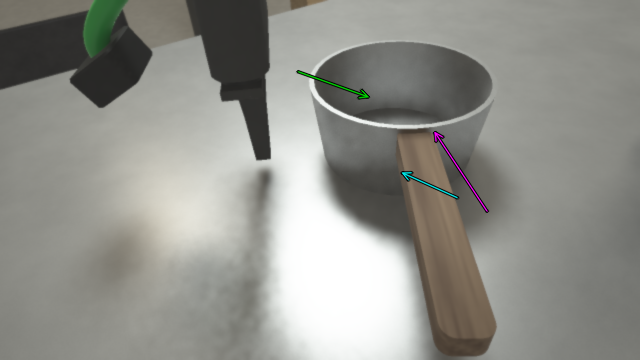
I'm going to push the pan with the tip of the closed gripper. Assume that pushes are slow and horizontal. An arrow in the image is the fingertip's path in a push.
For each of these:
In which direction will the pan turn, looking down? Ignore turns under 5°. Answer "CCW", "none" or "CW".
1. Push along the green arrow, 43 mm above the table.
none
